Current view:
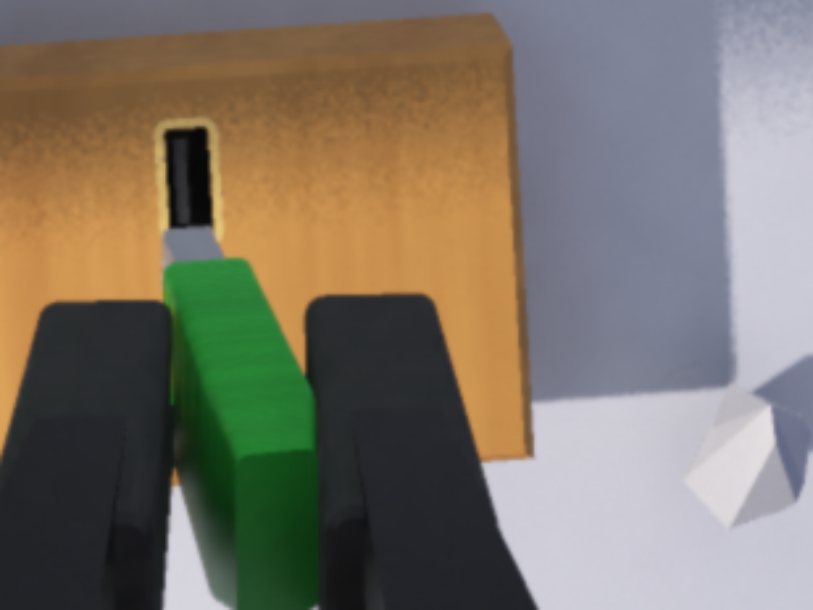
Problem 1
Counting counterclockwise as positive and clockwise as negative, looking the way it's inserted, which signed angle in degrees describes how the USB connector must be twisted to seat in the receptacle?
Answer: 3°
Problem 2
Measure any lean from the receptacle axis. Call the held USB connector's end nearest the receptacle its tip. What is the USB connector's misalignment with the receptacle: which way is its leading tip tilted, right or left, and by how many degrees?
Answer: Left, 9 degrees
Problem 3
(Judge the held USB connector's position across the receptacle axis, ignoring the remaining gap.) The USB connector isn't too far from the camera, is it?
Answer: No, it isn't.
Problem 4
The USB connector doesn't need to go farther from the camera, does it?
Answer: Yes, it does.
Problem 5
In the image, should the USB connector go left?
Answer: Yes
